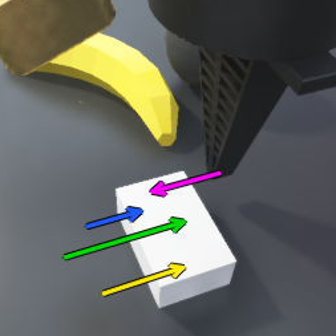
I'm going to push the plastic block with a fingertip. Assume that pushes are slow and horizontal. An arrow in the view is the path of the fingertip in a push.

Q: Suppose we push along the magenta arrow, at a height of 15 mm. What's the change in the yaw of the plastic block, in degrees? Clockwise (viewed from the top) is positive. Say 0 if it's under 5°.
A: -30
